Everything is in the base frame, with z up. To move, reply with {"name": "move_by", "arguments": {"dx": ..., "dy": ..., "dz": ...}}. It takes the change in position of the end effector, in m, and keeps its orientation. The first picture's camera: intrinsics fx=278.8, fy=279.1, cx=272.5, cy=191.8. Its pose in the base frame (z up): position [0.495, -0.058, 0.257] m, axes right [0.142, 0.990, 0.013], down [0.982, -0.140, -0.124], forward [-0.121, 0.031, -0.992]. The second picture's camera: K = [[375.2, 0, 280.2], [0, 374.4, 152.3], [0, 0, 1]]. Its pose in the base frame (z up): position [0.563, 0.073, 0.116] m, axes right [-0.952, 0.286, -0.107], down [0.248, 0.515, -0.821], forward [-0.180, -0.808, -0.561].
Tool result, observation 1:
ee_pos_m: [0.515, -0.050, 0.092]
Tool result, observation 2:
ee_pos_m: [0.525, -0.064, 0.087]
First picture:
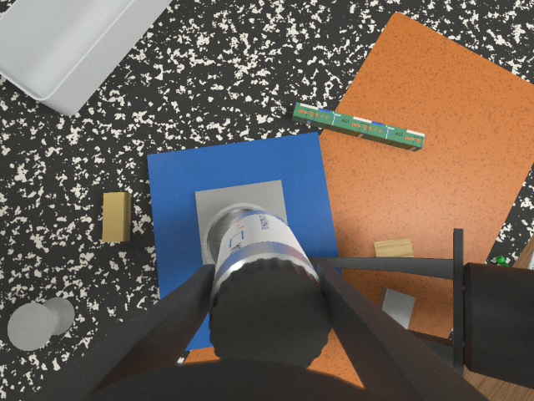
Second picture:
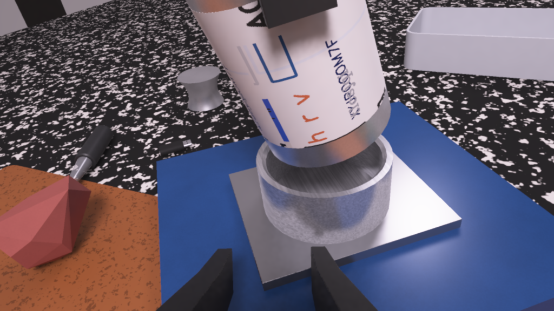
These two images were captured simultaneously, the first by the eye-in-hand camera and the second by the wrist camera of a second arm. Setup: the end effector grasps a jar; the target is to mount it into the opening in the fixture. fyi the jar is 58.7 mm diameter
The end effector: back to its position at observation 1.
{"name": "move_by", "arguments": {"dx": -0.010, "dy": 0.014, "dz": 0.005}}

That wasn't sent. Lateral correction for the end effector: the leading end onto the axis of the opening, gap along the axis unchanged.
{"name": "move_by", "arguments": {"dx": -0.002, "dy": -0.014, "dz": 0.000}}

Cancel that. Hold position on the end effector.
{"name": "move_by", "arguments": {"dx": 0.000, "dy": 0.000, "dz": 0.000}}
